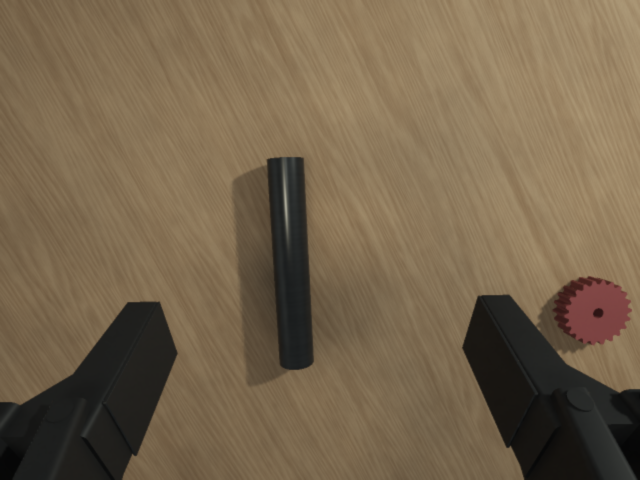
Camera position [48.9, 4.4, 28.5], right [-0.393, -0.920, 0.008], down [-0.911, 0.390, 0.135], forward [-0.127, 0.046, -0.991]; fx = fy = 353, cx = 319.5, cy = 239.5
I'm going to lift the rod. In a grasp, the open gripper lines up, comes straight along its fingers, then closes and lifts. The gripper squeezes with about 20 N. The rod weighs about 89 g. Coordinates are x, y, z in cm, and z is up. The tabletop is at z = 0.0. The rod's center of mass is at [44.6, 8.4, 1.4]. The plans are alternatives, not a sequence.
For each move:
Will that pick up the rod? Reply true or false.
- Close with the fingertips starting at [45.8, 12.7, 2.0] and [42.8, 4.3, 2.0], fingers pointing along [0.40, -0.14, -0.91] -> true
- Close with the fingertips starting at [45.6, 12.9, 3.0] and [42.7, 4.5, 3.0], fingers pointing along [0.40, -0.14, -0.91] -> false
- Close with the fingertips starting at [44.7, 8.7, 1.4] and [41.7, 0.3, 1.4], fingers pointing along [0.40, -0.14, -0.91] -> false
